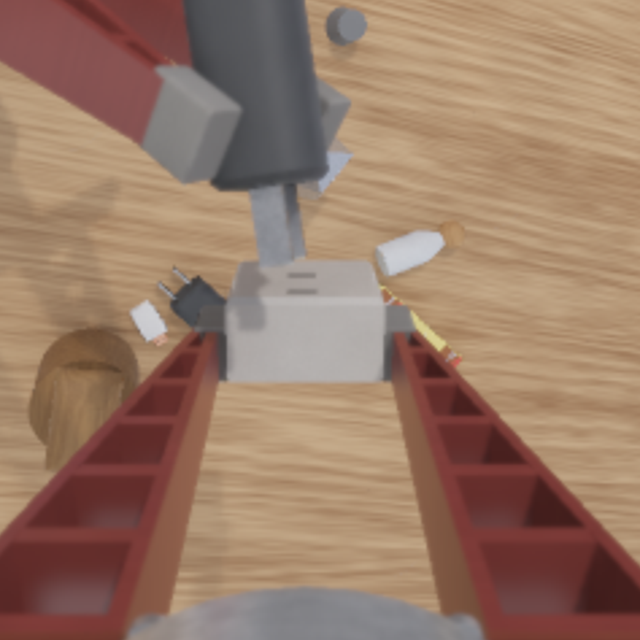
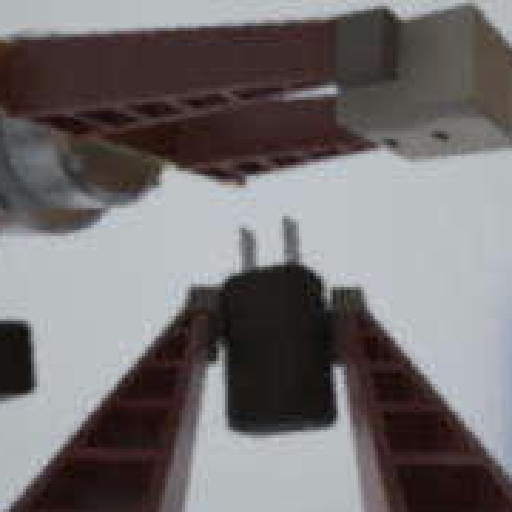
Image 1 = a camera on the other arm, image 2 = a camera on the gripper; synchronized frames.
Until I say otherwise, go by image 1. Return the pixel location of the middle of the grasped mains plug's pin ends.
(284, 262)

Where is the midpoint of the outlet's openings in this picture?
(302, 283)

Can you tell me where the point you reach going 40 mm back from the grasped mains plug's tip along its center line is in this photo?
(254, 58)

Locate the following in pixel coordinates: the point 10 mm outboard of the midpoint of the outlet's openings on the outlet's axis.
(302, 246)

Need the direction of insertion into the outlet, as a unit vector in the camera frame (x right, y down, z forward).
[0.00, 0.97, 0.25]

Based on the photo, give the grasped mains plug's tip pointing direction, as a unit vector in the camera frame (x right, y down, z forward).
[0.14, 0.99, 0.02]

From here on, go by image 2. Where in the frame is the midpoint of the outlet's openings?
(416, 140)

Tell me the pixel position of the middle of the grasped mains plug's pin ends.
(268, 224)

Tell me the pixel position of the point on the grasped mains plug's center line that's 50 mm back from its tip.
(281, 413)

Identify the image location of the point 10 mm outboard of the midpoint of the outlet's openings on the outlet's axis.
(416, 180)

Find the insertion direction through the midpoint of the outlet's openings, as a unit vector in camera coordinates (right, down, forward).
[0.03, -0.99, 0.16]

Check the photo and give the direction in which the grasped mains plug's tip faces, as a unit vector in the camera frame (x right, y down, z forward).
[-0.06, -0.92, 0.40]

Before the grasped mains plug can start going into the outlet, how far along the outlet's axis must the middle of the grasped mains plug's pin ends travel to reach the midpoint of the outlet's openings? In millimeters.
18.5 mm

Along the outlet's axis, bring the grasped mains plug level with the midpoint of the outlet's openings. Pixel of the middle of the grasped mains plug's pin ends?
(270, 158)

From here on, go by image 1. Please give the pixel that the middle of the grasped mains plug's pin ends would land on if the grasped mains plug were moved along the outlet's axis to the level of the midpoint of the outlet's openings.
(285, 350)

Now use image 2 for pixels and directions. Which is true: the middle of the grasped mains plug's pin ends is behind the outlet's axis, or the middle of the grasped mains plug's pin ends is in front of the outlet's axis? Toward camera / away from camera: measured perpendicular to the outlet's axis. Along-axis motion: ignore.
Behind

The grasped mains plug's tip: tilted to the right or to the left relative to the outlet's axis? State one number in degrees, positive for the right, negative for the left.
-7

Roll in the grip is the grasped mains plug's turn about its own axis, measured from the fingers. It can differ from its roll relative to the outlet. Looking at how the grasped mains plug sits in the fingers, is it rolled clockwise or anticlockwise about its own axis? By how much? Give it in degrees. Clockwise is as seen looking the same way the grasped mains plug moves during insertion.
Anticlockwise, 25 deg

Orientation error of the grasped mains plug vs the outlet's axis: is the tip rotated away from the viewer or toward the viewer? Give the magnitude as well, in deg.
Away, 14 deg

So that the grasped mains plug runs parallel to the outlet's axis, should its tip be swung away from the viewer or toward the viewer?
Toward

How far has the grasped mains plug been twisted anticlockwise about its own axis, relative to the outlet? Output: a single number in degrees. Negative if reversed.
-10

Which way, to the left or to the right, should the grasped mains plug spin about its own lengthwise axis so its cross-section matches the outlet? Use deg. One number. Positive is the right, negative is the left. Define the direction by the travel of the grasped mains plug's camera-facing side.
-10

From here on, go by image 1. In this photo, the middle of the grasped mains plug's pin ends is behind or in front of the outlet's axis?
In front

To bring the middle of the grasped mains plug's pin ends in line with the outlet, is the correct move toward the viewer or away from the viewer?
Away
